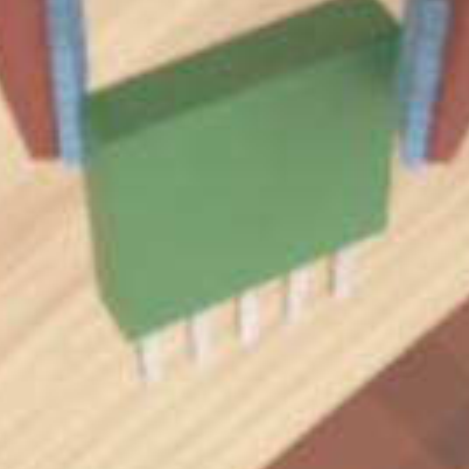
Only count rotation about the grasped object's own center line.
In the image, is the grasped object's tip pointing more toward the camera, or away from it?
away
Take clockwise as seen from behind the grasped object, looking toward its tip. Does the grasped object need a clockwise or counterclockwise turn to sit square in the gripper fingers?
clockwise
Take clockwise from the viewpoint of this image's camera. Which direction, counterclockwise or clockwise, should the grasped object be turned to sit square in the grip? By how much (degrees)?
28° clockwise
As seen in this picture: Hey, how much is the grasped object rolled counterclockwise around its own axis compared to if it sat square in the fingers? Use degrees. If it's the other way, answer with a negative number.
+28
